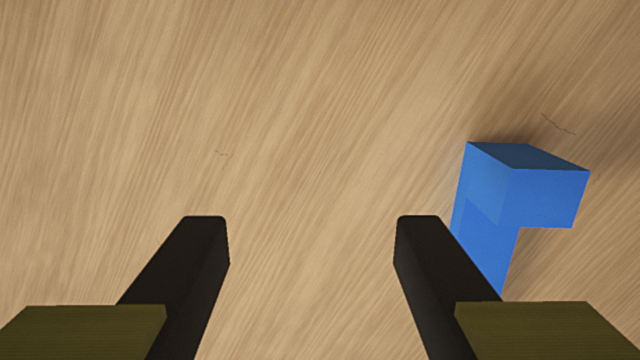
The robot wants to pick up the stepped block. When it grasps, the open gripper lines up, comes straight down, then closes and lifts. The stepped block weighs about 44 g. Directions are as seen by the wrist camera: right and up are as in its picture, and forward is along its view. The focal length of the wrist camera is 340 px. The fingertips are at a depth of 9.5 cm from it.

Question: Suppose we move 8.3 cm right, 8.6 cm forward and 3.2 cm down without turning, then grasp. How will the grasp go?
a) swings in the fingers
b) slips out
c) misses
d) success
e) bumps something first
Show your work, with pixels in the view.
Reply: Open fingertips: [428, 272] and [513, 271]
Their height above the table: 0.3 cm
Way in: clear.
The fingers overlap it by 0.7 cm from their tips.
Width at the pads: 2.9 cm
Once gripped, the pads press on it head-on.
Weight: about 44 g
Center of mass: [495, 218], 3.7 cm horizontally from the middle of where it's gripped
The pads can hold that.
Answer: d

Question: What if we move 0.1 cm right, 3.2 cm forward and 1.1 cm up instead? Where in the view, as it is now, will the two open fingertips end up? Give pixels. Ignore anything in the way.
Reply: [254, 195] and [377, 195]

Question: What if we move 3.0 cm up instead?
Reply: [229, 132] and [393, 133]

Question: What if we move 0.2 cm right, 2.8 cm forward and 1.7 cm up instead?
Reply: [254, 178] and [381, 178]

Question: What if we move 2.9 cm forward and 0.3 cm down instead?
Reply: [250, 234] and [376, 234]

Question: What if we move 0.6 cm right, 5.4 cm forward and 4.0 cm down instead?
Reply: [275, 308] and [379, 307]

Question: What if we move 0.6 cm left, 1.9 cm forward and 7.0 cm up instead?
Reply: [227, 22] and [363, 23]

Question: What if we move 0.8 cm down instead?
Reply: [229, 267] and [393, 267]
